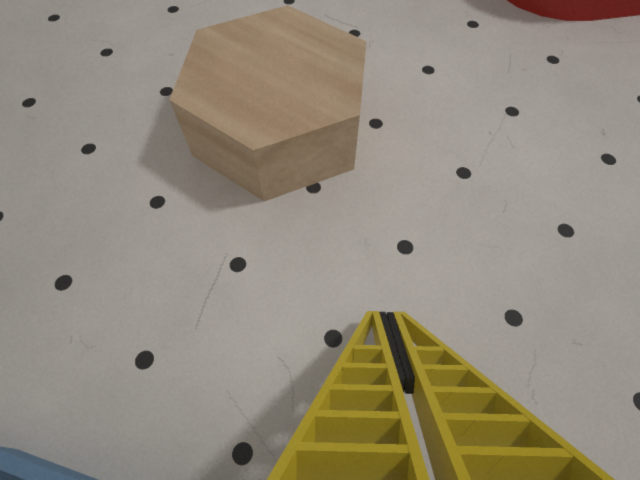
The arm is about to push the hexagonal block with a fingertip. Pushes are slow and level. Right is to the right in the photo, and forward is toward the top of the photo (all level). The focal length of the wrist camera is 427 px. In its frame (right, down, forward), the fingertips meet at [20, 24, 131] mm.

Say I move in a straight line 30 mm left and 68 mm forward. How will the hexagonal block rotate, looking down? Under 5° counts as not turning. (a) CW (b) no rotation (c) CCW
b
